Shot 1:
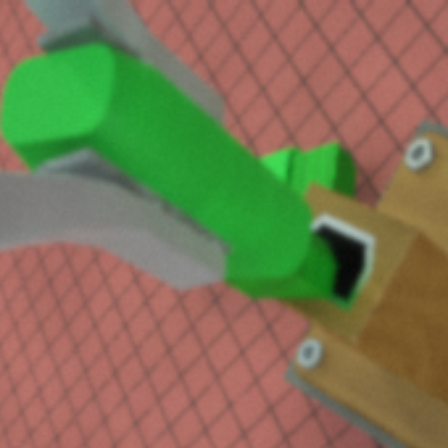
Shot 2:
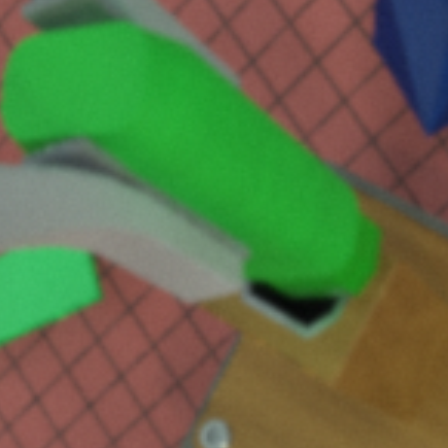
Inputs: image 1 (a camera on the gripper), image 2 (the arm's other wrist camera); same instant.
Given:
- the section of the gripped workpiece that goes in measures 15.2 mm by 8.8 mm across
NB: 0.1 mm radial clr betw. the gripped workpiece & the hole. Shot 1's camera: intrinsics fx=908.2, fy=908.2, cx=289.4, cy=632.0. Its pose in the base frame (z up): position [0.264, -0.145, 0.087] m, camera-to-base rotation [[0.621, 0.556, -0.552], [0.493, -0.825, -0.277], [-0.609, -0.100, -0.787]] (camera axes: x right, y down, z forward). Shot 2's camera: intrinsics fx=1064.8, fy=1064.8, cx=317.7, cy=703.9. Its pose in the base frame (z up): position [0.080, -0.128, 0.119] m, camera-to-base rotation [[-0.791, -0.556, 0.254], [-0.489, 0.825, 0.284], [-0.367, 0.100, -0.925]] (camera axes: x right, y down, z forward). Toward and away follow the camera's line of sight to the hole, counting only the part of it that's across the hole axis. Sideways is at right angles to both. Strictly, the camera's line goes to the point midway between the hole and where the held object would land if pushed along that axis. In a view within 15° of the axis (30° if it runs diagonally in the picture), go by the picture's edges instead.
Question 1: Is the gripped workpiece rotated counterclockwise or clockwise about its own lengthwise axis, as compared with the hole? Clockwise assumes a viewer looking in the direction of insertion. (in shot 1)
counterclockwise

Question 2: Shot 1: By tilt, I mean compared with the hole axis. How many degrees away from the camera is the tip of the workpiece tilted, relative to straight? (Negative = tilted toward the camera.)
7°

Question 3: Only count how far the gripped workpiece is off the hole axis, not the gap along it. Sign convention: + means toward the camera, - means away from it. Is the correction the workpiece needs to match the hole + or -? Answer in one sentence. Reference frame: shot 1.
The correction is +.

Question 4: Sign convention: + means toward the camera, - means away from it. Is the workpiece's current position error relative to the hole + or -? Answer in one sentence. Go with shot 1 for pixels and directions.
The error is -.
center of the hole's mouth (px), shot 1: (330, 259)
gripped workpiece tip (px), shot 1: (295, 272)
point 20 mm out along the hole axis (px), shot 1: (250, 200)
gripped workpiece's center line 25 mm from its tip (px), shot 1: (204, 205)
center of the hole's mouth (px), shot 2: (293, 282)
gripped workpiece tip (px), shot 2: (329, 264)
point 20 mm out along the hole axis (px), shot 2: (231, 239)
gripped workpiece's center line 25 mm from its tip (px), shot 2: (232, 196)
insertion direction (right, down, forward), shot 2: [0.37, -0.10, 0.92]
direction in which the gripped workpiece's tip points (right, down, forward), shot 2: [0.47, -0.04, 0.88]
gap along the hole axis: 1.2 mm
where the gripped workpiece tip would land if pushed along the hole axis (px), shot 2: (332, 267)
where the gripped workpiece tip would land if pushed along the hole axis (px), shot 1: (300, 275)

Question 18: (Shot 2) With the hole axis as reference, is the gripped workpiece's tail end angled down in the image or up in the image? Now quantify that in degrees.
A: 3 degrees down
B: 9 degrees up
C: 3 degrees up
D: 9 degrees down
C
